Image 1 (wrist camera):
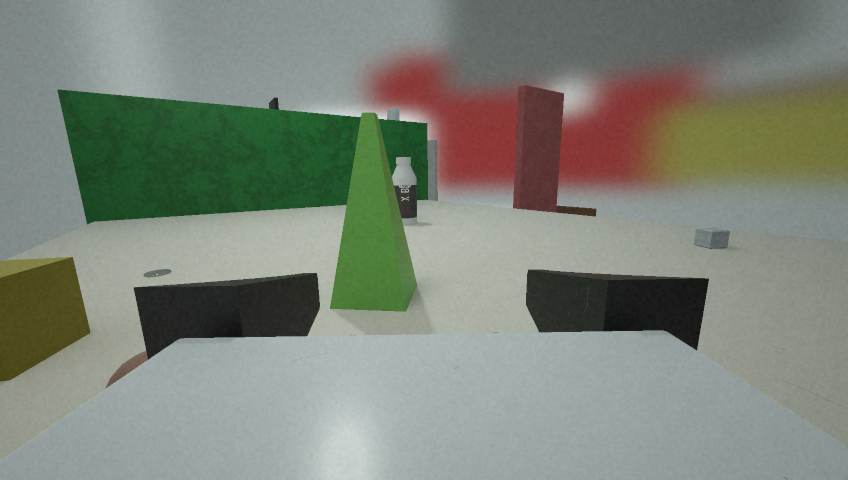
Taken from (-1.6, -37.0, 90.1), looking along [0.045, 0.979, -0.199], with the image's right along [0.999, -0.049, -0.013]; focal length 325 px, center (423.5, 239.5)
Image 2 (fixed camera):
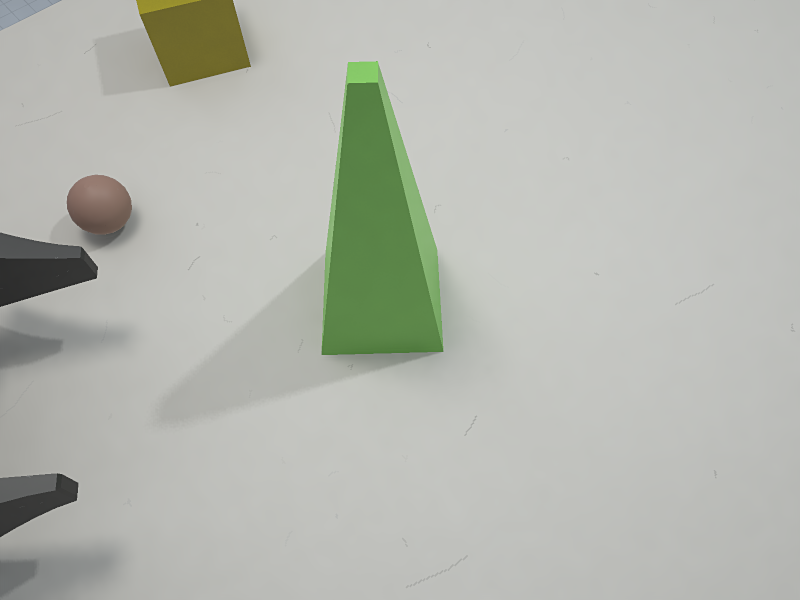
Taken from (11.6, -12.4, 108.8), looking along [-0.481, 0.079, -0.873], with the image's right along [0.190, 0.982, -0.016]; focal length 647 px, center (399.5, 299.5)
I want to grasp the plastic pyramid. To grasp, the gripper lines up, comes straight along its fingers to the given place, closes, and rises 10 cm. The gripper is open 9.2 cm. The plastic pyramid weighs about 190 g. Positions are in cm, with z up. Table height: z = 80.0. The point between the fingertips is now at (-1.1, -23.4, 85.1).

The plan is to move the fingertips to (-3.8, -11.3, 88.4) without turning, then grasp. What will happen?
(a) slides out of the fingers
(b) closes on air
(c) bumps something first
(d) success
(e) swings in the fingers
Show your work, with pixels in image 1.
Open fingertips: (322, 196) and (439, 195)
Their height above the table: 8.4 cm
Way in: clear.
The fingers overlap it by 1.3 cm from their tips.
Width at the pads: 3.4 cm
Once gripped, the pads press on it about 10° from head-on.
Weight: about 190 g
Center of mass: (375, 246)
The pads can hold that.
Answer: d

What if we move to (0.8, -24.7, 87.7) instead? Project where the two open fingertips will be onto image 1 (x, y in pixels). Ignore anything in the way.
(353, 238) and (589, 234)

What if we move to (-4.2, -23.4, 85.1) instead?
(247, 292) and (457, 289)
